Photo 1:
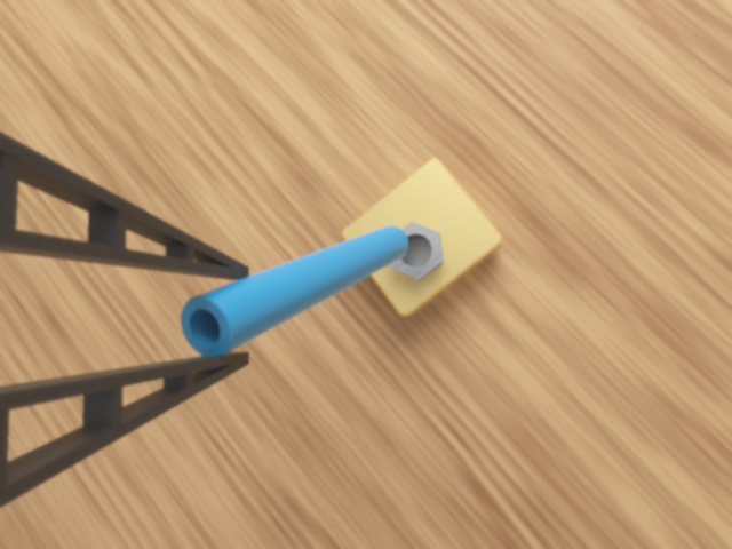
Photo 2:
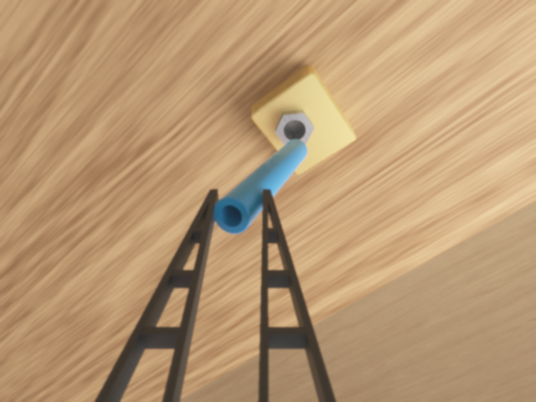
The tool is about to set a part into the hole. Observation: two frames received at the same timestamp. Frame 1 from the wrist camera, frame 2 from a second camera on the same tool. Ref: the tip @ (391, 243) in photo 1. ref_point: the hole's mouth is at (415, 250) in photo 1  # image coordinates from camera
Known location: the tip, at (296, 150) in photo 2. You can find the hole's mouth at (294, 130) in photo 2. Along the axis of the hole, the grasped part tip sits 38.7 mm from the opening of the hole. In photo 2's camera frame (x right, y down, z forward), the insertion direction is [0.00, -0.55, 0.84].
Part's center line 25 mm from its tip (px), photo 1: (364, 255)
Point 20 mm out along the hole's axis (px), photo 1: (408, 244)
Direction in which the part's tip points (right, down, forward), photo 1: [0.42, -0.22, 0.88]
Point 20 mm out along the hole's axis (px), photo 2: (296, 143)
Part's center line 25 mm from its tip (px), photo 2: (285, 161)
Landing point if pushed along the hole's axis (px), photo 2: (292, 125)
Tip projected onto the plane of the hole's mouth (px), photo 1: (407, 254)
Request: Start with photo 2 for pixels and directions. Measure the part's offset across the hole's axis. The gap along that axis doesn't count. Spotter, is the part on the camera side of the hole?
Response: Yes
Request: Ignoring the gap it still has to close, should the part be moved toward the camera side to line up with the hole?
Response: No
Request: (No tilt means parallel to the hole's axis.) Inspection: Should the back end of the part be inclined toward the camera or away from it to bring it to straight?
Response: The back end should be inclined 15° away from the camera.
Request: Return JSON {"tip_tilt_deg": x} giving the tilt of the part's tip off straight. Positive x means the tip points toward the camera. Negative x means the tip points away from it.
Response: {"tip_tilt_deg": -15}
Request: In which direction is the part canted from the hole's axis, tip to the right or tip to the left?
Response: Right
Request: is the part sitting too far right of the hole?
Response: no
